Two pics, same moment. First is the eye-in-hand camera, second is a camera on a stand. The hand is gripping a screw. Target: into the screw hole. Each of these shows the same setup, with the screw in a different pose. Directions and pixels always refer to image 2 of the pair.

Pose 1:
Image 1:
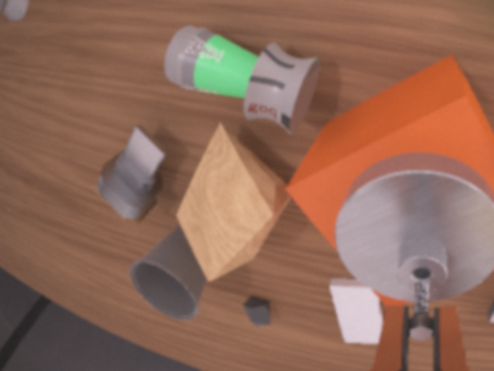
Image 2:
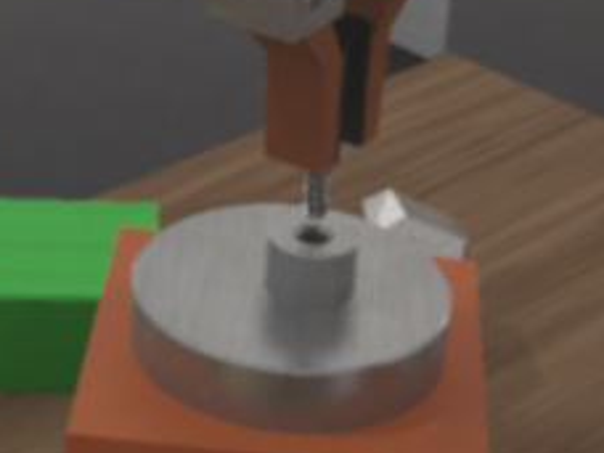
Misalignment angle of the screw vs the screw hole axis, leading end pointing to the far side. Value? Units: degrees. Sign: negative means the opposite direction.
0

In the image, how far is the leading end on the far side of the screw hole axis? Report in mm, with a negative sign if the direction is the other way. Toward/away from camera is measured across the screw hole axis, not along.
0.0

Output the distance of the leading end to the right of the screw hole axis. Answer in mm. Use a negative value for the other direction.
0.0
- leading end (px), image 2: (314, 214)
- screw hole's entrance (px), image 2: (313, 233)
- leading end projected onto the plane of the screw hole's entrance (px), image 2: (313, 233)

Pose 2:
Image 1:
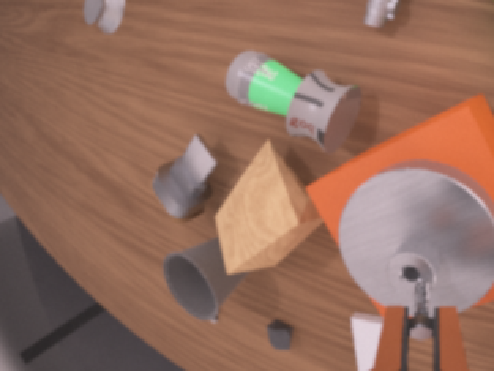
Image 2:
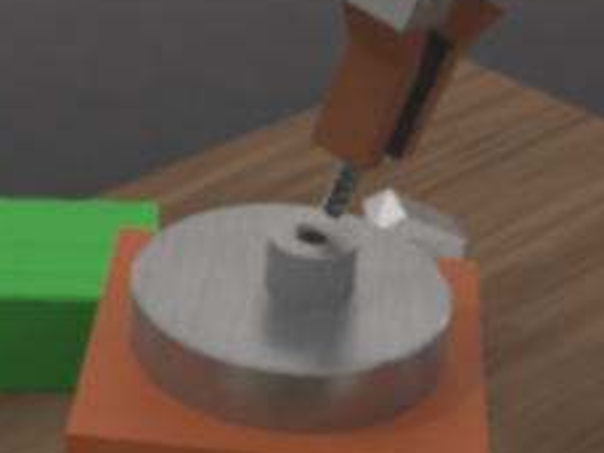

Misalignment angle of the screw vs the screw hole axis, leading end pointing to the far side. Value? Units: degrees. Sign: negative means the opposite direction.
-5

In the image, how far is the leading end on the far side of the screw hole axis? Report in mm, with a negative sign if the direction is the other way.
3.8

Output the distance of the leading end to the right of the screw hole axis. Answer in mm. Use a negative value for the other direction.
3.3
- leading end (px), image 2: (331, 213)
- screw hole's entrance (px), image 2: (313, 233)
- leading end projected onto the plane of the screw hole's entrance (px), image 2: (330, 226)

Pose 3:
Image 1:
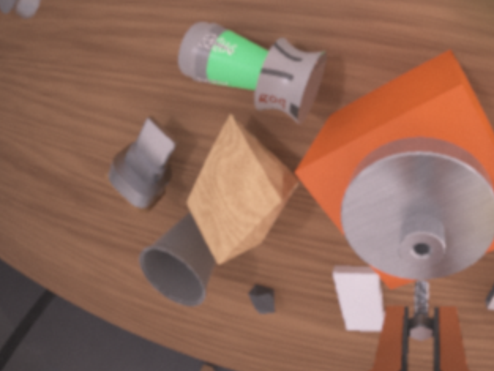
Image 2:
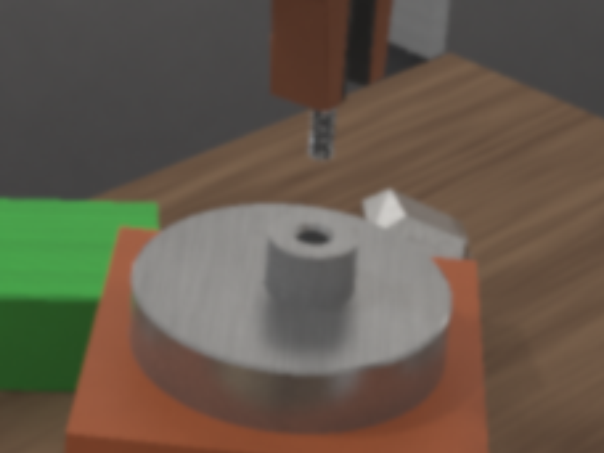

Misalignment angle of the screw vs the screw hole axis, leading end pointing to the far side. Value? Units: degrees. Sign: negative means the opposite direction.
0

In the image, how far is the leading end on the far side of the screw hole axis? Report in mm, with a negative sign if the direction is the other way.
0.1

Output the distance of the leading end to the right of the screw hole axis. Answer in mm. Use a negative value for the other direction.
0.3
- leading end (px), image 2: (320, 155)
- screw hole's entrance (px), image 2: (313, 233)
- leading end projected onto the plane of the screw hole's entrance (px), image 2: (314, 233)
